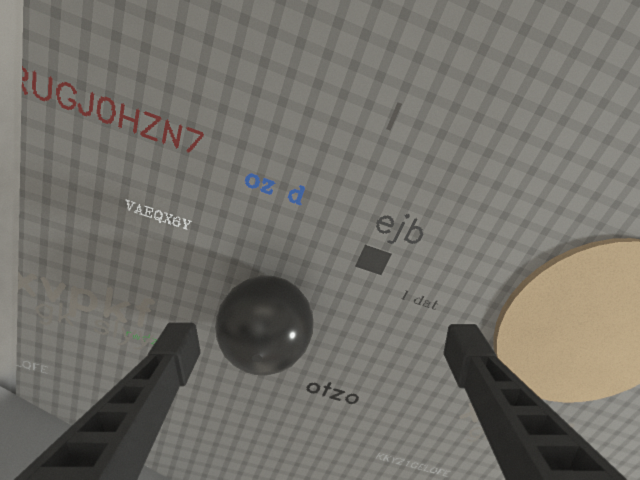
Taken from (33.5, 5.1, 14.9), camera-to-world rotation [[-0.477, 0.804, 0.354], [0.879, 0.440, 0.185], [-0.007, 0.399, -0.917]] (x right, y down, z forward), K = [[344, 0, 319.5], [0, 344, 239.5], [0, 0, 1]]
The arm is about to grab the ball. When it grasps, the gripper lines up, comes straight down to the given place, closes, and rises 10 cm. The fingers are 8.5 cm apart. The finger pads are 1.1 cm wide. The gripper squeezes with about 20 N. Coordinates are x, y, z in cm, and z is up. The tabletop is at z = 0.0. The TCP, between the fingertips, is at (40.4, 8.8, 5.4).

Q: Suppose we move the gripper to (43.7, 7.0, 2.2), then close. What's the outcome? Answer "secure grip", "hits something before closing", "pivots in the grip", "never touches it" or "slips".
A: secure grip

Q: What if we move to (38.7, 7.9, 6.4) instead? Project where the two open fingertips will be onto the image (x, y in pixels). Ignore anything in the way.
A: (177, 307) and (464, 309)

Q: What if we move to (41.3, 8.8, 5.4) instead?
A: (189, 356) and (429, 357)

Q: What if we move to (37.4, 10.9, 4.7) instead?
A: (293, 286) and (540, 287)

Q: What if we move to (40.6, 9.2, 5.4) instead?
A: (208, 345) and (450, 346)

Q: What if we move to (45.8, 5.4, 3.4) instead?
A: (94, 364) and (289, 365)

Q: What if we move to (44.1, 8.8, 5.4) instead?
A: (164, 406) and (386, 408)

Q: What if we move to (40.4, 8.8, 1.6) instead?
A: (227, 281) and (417, 282)
